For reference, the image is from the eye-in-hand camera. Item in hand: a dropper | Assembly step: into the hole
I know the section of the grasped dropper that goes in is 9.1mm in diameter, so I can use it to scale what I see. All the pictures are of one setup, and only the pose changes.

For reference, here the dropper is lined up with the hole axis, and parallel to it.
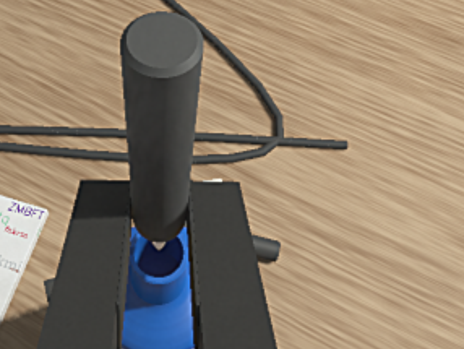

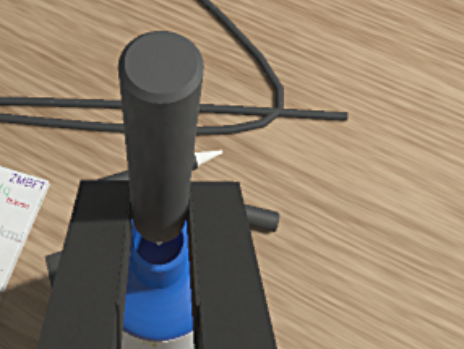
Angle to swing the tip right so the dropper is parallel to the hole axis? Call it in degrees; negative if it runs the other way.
0
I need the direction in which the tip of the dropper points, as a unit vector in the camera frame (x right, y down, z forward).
[-0.01, 0.57, 0.82]
